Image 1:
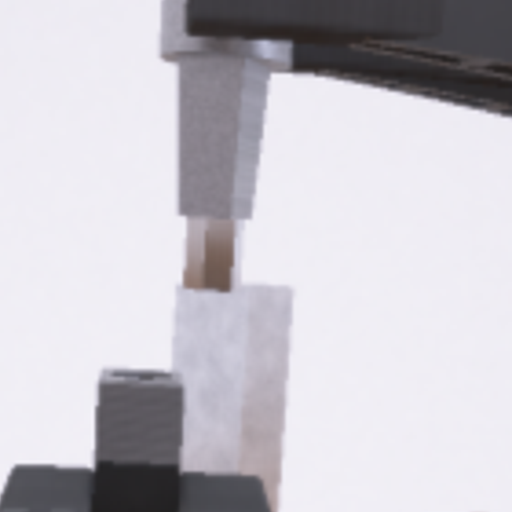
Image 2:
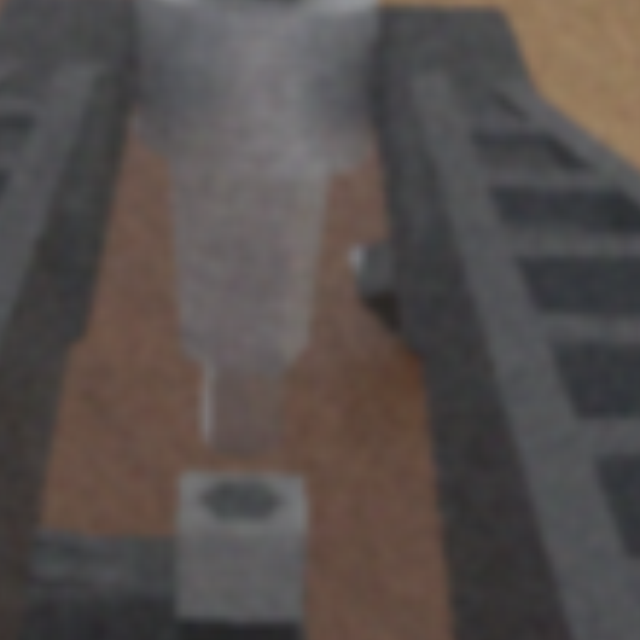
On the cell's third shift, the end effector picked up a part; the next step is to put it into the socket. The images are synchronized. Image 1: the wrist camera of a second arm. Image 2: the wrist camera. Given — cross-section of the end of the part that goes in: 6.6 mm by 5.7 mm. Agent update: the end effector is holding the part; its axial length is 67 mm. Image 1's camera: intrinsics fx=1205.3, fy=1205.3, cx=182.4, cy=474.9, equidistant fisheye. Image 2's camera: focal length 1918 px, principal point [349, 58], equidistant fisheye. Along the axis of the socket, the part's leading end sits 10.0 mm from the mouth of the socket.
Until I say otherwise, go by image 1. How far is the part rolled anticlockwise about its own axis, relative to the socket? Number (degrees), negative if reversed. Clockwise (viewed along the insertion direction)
-21
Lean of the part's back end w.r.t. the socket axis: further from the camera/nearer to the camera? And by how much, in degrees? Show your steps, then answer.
If it were straight, the part would be seen about 86° from end-on
It's seen about 86° from end-on
Its back end leans 86 - 86 = 0°
Answer: 0°
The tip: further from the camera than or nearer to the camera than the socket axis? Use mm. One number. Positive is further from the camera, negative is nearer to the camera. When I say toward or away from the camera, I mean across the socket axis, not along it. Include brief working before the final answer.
Image 1: tip at [211, 289], socket at [141, 374]
Image 2: tip at [242, 440], socket at [242, 500]
Let g be the gap along the axis, d the offset away from image 1's camera, and s the offset to the right in image 1
s ≈ 7.3 mm
In image 1 it looks 9.9 mm out along the axis: 0.99 g + 0.14 d = 9.9
In image 2 it looks -0.1 mm across the axis (right is positive): 1.0 d - 0.03 s = -0.1
Solving: g = 10.0 mm, d = 0.1 mm
Answer: 0.1
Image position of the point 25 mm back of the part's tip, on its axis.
[224, 66]
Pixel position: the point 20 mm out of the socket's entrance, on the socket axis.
[151, 197]
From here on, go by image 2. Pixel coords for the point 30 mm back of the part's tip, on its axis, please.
[254, 82]
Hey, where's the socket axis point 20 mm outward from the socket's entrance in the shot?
[248, 288]
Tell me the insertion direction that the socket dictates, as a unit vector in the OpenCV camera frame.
[-0.05, 0.95, 0.31]
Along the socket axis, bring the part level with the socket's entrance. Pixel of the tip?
[239, 546]
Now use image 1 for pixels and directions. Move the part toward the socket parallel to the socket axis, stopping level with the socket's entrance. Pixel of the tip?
[206, 378]
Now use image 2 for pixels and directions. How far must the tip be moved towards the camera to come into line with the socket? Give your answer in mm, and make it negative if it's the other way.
-7.3
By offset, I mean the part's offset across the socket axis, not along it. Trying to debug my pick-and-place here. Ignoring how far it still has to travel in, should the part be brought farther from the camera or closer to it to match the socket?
Farther
